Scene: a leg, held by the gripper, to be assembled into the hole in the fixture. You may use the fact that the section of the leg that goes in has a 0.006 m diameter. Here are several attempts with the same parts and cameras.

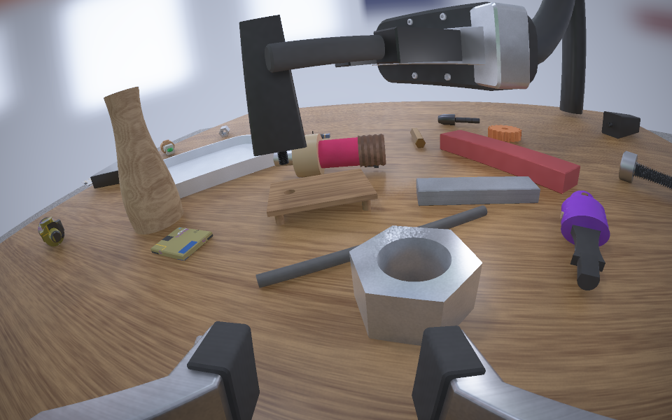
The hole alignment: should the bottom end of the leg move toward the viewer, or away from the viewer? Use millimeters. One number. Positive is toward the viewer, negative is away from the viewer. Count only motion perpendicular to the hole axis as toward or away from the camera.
0.0
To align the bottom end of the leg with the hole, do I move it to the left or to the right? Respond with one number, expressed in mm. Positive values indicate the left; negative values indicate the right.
0.0
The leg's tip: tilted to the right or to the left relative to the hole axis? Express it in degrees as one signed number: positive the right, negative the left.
0.0
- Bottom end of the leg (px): (284, 163)
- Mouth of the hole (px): (289, 191)
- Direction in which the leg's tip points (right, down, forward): [0.12, 0.89, 0.45]

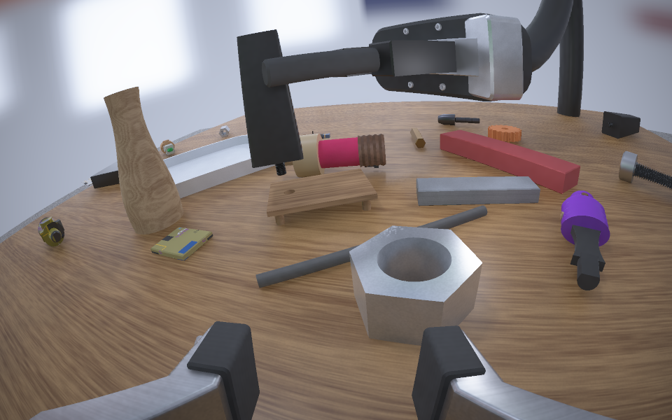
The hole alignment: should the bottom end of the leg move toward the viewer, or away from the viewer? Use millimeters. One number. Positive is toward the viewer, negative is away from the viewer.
3.3
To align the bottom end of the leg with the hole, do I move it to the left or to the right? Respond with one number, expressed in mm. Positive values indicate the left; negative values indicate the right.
-2.5
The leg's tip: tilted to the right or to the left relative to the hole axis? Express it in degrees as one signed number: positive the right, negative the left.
0.0
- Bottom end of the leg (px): (281, 173)
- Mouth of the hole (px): (289, 191)
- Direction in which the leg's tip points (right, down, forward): [0.12, 0.89, 0.45]

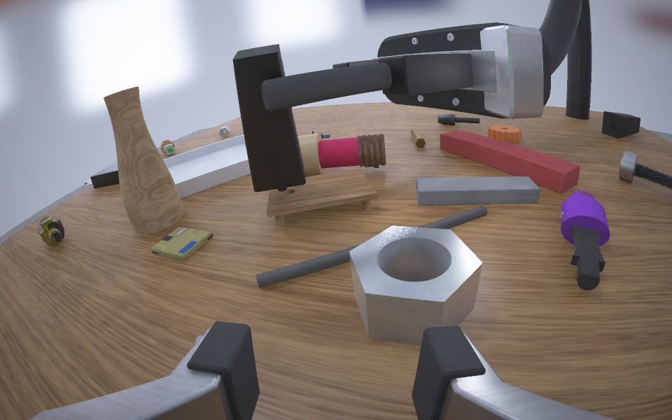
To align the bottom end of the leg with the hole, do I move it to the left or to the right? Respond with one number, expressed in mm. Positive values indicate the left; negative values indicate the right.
-3.7
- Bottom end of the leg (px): (282, 188)
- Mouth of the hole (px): (289, 191)
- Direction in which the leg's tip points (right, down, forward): [0.06, 0.75, 0.66]

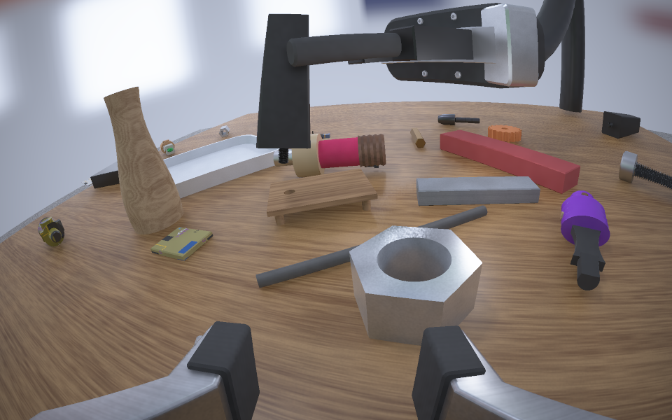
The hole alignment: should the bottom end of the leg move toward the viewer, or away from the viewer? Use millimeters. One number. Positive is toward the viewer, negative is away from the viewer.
-2.0
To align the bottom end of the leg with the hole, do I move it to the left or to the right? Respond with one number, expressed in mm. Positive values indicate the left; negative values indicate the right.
-0.3
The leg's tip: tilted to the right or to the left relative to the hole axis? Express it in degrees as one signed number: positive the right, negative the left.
-10.7
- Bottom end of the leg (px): (283, 162)
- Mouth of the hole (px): (289, 191)
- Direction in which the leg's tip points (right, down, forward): [-0.05, 0.93, 0.37]

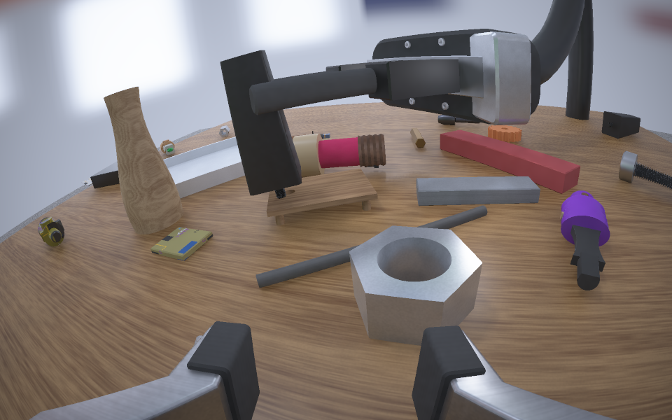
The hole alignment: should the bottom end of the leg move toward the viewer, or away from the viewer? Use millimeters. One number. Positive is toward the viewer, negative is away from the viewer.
-5.3
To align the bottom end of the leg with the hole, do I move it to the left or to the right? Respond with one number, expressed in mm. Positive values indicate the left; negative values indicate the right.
-5.0
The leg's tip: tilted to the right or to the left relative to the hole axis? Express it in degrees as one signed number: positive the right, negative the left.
4.5
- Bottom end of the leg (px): (281, 196)
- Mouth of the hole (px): (289, 191)
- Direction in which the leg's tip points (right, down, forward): [0.18, 0.85, 0.50]

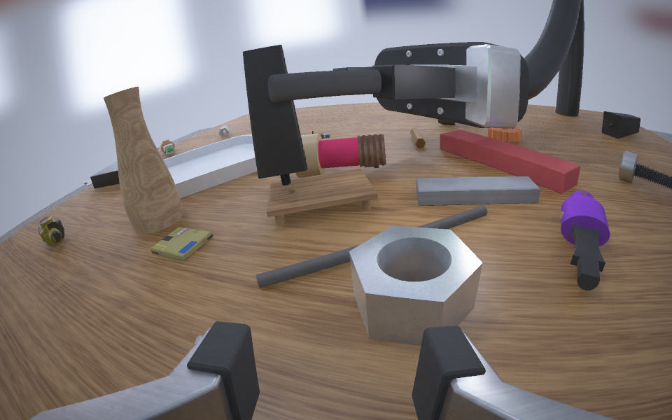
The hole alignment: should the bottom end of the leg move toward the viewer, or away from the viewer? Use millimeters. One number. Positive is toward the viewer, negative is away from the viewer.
7.6
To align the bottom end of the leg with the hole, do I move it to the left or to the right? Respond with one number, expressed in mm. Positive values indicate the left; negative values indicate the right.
-0.9
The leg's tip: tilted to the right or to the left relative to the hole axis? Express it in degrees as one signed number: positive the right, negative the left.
0.0
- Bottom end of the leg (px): (286, 183)
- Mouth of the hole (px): (289, 191)
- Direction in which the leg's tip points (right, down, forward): [0.12, 0.89, 0.45]

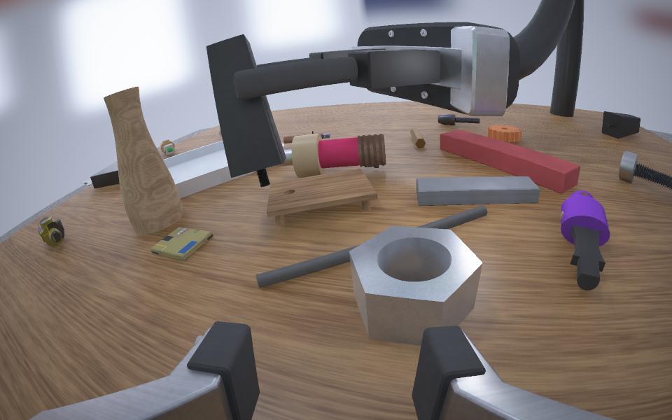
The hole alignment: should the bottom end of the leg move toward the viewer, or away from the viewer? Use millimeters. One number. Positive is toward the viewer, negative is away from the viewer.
-9.5
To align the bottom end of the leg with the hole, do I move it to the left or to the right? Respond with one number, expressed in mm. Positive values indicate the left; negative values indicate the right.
-12.8
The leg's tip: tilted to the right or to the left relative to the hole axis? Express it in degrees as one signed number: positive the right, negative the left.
4.4
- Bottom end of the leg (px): (265, 185)
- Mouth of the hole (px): (289, 191)
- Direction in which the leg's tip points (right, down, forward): [0.23, 0.93, 0.30]

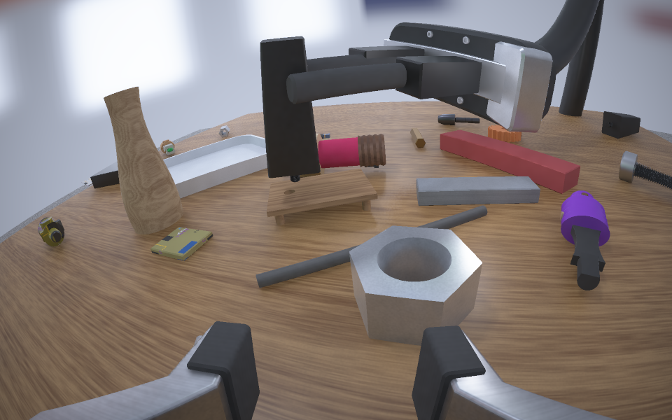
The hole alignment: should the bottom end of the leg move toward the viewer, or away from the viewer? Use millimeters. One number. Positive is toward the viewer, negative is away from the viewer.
1.9
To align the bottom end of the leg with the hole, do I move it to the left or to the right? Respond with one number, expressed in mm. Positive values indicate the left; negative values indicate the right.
4.8
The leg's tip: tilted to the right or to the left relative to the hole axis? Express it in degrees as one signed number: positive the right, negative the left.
-3.2
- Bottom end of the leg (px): (295, 179)
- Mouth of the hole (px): (289, 191)
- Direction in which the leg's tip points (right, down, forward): [0.03, 0.81, 0.59]
